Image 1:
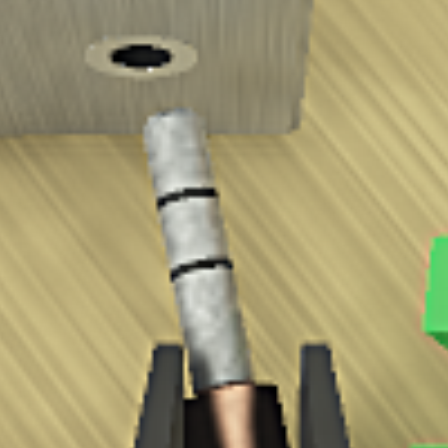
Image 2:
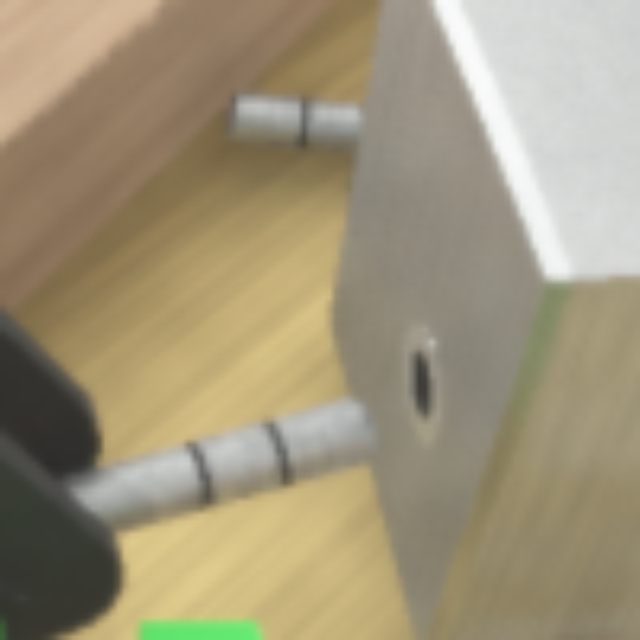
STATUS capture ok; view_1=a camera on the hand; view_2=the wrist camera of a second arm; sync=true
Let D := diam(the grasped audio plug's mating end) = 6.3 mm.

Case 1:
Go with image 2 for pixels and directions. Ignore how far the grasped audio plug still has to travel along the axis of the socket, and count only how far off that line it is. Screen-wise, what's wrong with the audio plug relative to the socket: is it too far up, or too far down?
It's too far down on the screen.

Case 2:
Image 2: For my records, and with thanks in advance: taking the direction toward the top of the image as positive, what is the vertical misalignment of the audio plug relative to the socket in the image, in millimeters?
-4 mm

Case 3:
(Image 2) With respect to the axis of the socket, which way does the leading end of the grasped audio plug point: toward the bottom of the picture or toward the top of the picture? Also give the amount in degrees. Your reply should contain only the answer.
Up, 9°

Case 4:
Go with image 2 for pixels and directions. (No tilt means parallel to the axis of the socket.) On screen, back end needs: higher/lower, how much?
Higher, 9°

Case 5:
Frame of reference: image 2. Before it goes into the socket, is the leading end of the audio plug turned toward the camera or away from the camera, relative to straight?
away

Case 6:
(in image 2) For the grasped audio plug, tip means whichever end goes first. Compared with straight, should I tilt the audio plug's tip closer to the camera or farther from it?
Closer to the camera.

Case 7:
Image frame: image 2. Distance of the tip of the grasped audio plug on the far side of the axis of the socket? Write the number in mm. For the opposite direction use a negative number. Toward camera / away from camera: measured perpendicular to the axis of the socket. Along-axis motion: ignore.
0
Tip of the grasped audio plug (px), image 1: (171, 116)
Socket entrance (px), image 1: (140, 56)
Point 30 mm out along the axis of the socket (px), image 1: (136, 339)
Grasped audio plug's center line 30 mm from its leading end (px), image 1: (226, 397)
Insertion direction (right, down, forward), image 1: [0.00, -0.99, 0.15]
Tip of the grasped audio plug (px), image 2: (365, 428)
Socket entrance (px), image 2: (422, 384)
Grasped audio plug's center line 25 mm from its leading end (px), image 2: (112, 500)
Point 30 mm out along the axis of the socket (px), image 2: (106, 416)
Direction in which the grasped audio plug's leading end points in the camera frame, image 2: [0.95, -0.27, 0.16]
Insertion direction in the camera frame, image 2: [0.99, -0.11, 0.06]
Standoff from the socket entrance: 6 mm
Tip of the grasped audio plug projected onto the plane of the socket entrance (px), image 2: (427, 421)
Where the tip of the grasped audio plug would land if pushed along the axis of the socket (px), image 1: (171, 62)

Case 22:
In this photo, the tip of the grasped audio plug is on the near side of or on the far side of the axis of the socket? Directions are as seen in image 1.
Far side

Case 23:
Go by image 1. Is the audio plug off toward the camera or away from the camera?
away from the camera
